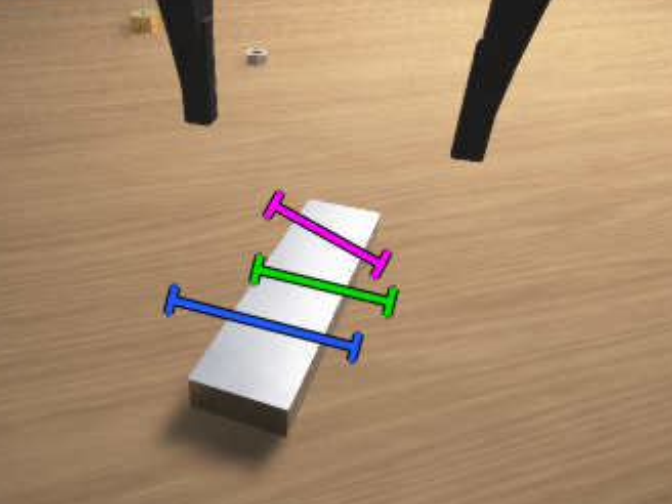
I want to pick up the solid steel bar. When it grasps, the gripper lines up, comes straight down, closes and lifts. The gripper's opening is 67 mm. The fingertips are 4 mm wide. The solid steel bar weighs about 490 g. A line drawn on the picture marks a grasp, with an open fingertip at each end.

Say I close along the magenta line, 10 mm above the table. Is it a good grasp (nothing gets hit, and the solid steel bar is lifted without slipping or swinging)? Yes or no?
No
